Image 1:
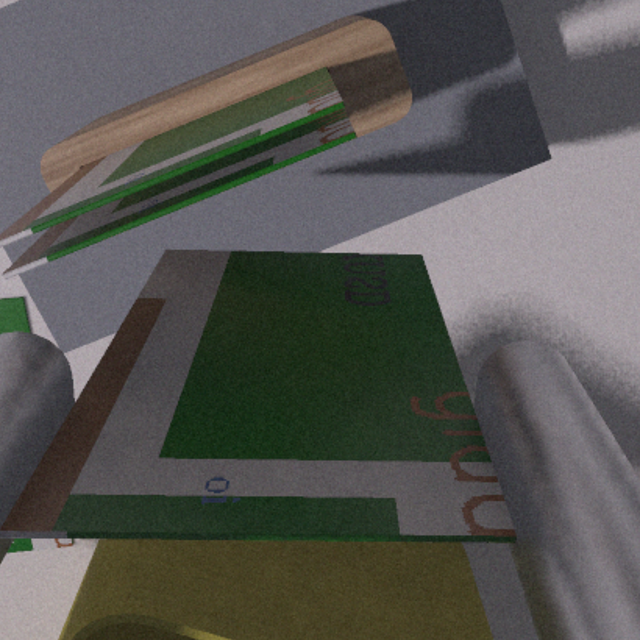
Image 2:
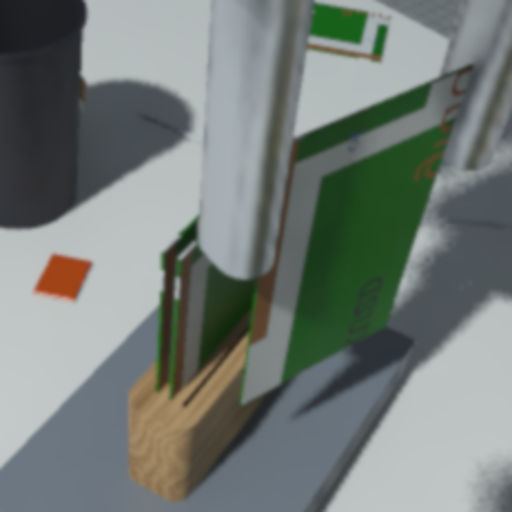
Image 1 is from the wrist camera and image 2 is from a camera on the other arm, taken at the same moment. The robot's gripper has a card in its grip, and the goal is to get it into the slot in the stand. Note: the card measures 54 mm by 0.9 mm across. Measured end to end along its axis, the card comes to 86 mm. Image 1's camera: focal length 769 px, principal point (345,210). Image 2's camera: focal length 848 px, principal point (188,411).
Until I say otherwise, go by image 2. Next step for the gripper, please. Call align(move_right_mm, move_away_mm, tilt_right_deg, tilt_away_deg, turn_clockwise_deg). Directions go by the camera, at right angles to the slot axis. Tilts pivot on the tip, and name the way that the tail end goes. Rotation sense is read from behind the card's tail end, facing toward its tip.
align(-24.4, 2.4, 1, 3, -23)
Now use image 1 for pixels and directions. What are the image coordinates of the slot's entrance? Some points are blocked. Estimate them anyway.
(222,160)
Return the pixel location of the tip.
(294,253)
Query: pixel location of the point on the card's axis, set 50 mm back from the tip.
(280,369)
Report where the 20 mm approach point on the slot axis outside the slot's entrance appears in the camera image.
(213,183)
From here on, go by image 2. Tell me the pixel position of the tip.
(315,363)
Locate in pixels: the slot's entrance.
(233,347)
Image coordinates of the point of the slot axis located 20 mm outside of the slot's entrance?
(240,298)
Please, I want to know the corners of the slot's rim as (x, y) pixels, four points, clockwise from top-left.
(274,295), (278,297), (187,405), (182,403)
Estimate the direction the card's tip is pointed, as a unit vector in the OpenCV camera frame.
[-0.03, 0.58, 0.81]
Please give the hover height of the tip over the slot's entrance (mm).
2.5 mm
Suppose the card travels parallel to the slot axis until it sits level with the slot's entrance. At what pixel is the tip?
(313,369)
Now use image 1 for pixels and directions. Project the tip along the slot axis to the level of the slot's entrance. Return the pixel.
(294,249)
